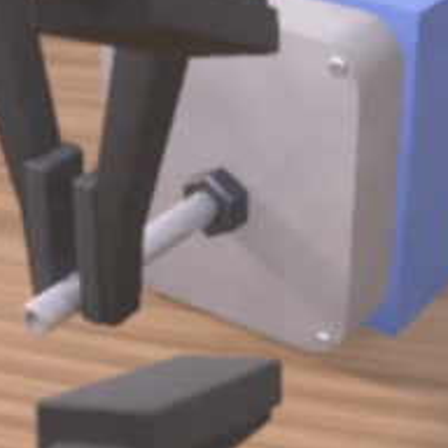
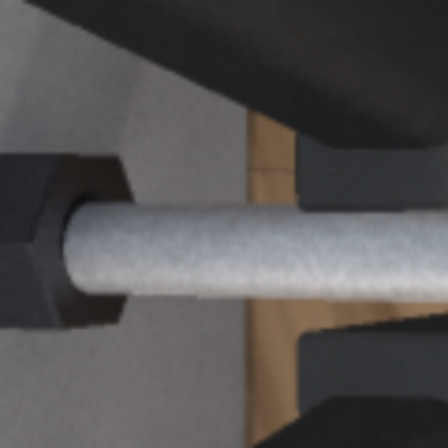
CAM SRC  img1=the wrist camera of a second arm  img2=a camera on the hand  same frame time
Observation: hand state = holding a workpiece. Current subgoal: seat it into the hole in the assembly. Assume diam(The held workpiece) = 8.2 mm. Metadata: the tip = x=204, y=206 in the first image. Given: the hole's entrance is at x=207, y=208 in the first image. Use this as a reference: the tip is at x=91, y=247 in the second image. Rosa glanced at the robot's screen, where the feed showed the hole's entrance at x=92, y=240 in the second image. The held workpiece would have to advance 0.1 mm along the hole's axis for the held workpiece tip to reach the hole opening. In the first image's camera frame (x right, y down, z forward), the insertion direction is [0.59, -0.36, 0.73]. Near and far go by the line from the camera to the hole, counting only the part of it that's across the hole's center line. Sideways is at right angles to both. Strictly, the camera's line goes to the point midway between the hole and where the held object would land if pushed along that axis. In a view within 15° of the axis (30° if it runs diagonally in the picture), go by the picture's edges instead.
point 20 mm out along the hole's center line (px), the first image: x=159, y=240
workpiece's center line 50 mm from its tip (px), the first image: x=76, y=293
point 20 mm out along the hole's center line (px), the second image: x=283, y=244
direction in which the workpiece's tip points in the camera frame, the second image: [-0.92, 0.00, 0.38]
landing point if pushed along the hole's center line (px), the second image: x=90, y=247
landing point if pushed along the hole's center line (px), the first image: x=205, y=206
